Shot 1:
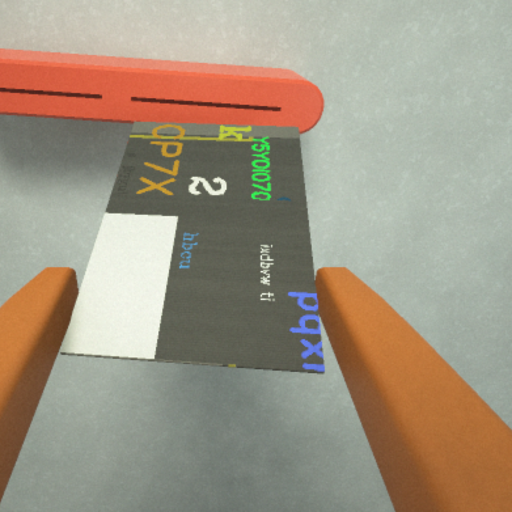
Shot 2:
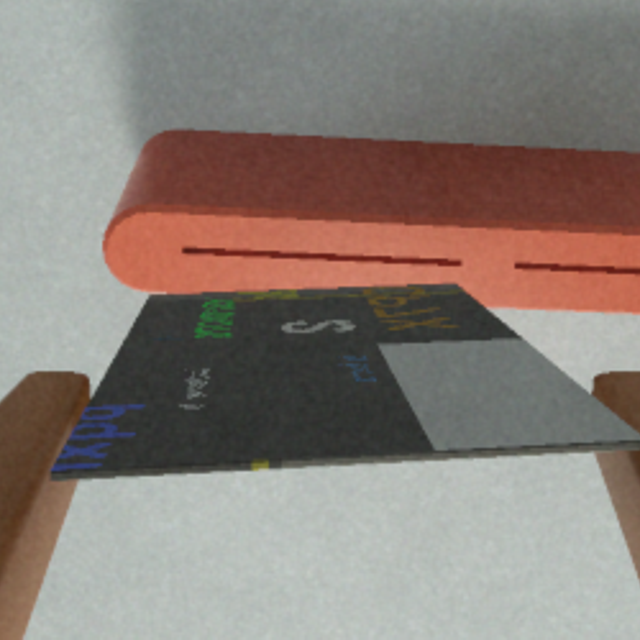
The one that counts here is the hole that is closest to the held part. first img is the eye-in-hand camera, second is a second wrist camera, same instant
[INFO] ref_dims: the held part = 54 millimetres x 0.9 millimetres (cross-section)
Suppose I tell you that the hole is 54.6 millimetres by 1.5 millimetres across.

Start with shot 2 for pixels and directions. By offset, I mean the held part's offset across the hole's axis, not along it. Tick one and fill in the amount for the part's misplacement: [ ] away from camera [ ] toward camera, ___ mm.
Toward camera, 3.4 mm
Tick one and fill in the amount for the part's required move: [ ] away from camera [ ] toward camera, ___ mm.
Away from camera, 3.4 mm
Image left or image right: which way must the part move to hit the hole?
Image right
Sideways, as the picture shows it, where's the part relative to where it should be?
Too far left
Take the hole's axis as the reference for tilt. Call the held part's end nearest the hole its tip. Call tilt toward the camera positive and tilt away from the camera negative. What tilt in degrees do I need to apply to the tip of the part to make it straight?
+21°
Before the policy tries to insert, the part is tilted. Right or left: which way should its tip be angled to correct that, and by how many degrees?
Right, 4 degrees
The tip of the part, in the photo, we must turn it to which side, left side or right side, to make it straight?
right
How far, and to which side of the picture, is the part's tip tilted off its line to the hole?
4° to the left
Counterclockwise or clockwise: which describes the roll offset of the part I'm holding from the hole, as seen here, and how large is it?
Counterclockwise, 4°.
